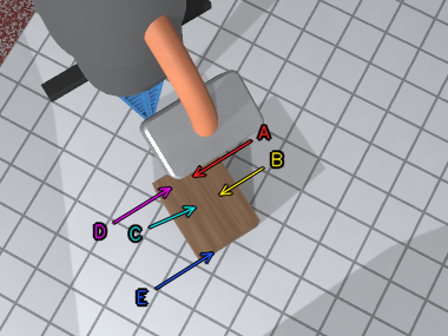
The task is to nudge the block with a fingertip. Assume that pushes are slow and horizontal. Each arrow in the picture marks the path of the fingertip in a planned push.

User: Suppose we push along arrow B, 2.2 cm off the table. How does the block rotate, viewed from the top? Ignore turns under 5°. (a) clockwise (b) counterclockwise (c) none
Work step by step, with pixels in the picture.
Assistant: The push goes from (263, 168) to (220, 194).
In the picture, it goes mostly left.
The center of mass is at (205, 205).
The push's line passes through the center of mass.
Pushing left, through the center of mass, slides it with almost no turn.
Answer: c
